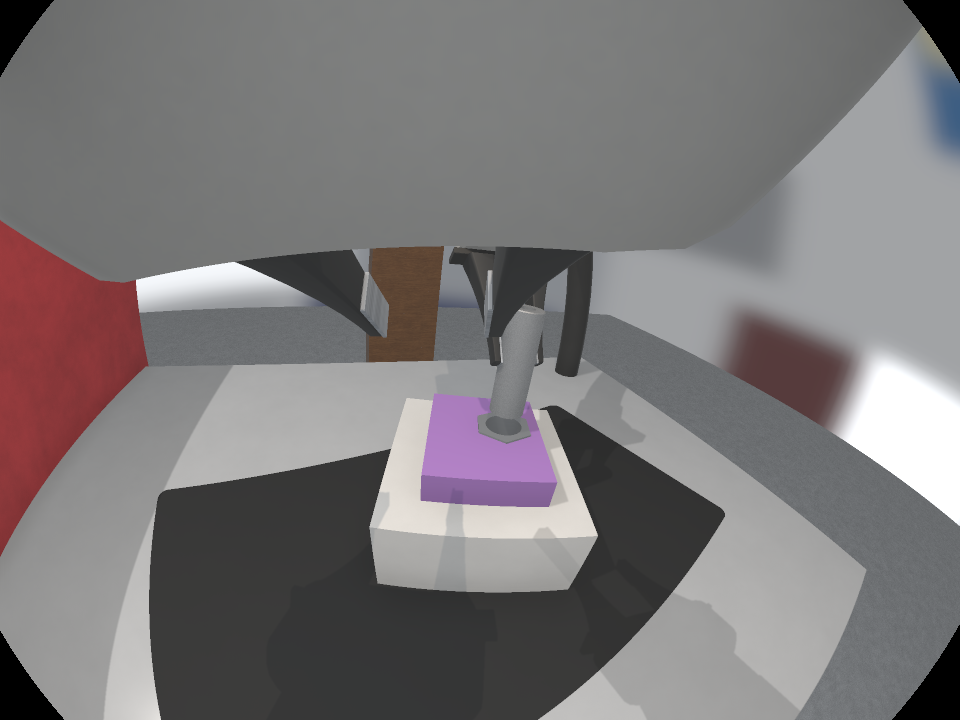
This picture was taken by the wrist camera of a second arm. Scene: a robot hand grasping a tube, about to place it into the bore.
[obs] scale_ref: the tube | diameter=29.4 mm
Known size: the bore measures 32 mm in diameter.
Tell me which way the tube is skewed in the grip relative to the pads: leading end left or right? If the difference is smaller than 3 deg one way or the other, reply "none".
none
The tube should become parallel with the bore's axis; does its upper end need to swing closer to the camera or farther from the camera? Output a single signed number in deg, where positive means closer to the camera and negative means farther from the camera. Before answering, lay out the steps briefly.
If it were straight, the tube would be seen about 61° from end-on
It's seen about 62° from end-on
Its upper end leans 62 - 61 = 1° farther from the camera, so its leading end points closer to the camera
Answer: 1
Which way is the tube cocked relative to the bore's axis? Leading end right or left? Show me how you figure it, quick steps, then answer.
Leading end at (506, 410)
50 mm back along its center line: (517, 356)
If it were straight, that would be at (515, 356)
The difference has a component of 1.9 px right
At about 1.25 px/mm, that's 1.9 / 1.25 = 1.5 mm
Its upper end leans asin(1.5 / 50) = 2° that way, so its leading end points left
Answer: left
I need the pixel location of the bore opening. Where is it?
(503, 425)
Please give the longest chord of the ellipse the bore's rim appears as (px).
36
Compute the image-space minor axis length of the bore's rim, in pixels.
19
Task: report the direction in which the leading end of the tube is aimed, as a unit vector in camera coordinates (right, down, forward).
[-0.15, 0.93, 0.34]
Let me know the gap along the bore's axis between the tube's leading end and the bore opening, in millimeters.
15.1
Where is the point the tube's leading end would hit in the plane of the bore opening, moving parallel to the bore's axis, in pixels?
(503, 425)
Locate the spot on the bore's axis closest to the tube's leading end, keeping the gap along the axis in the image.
(506, 410)
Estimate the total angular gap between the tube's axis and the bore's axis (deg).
2
